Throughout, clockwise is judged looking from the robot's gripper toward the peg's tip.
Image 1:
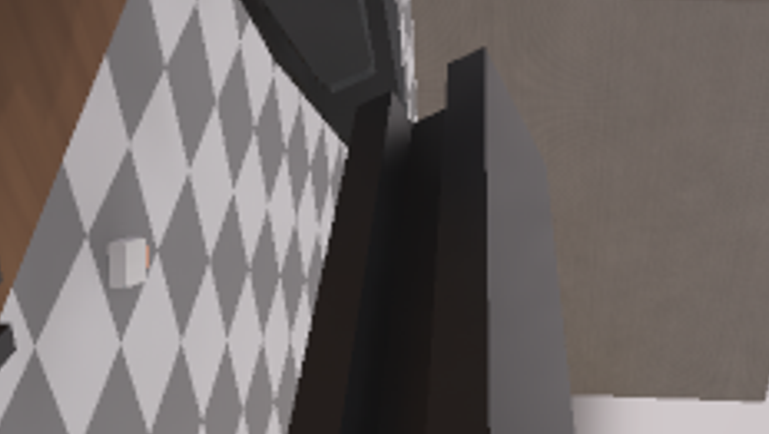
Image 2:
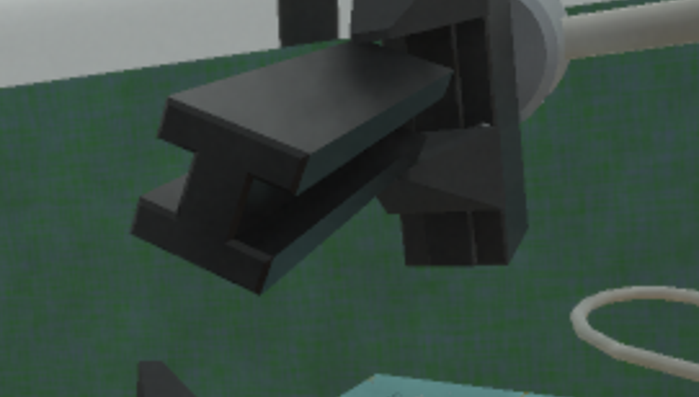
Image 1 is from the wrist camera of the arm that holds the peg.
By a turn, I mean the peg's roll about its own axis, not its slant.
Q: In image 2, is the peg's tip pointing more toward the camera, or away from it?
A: toward
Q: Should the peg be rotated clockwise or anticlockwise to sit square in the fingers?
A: clockwise
